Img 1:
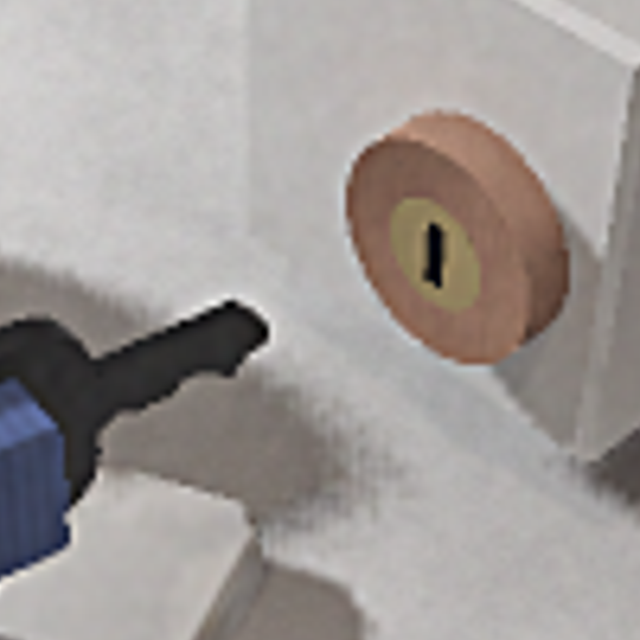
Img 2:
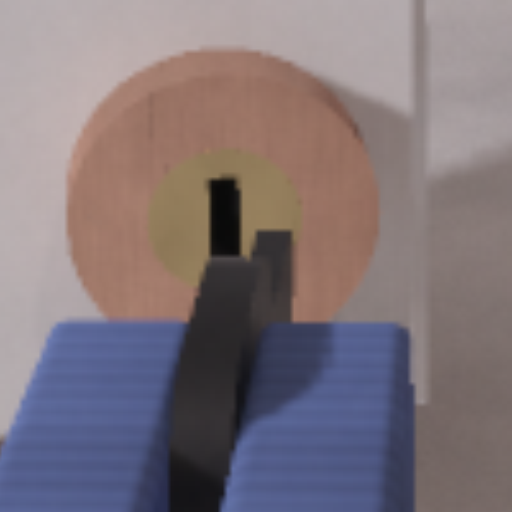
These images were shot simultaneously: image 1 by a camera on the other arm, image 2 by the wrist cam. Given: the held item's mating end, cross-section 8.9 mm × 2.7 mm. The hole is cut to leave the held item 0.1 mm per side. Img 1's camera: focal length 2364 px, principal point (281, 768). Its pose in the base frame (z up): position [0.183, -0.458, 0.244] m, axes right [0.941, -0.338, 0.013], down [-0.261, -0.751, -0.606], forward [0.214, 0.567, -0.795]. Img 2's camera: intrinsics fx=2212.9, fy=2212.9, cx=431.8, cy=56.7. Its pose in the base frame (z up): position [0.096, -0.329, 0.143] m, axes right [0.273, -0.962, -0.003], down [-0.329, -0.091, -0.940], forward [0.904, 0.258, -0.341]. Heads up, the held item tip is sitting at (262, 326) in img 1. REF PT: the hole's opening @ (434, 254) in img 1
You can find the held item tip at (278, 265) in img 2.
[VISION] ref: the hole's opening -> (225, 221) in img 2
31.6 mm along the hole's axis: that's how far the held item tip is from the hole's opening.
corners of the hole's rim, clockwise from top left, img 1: (428, 218), (446, 230), (441, 289), (423, 277)
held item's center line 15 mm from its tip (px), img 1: (147, 377)
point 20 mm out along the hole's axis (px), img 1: (318, 333)
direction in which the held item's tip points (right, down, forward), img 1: [0.83, -0.43, 0.36]
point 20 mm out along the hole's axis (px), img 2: (241, 313)
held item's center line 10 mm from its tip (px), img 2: (266, 319)
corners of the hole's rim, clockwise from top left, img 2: (208, 178), (238, 176), (241, 263), (211, 265)
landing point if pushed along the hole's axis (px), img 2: (247, 123)
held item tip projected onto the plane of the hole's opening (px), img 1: (455, 198)

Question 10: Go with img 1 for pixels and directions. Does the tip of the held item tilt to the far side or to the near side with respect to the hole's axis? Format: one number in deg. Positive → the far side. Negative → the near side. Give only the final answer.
-6

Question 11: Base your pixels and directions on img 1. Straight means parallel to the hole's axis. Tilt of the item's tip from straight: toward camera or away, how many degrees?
Toward, 6°

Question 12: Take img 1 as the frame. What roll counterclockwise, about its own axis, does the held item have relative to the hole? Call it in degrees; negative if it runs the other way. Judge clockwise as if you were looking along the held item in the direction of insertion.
0

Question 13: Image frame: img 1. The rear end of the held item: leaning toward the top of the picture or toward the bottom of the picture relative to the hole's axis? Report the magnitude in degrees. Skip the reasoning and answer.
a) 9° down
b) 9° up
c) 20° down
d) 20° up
b

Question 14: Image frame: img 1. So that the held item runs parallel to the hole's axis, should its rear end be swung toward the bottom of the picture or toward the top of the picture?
down

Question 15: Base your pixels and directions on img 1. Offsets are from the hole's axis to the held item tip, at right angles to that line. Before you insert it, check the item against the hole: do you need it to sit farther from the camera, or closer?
Farther

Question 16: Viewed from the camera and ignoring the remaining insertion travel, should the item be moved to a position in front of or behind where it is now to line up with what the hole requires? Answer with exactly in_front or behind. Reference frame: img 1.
behind

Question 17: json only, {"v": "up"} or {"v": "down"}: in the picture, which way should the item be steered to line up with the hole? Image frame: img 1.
{"v": "down"}
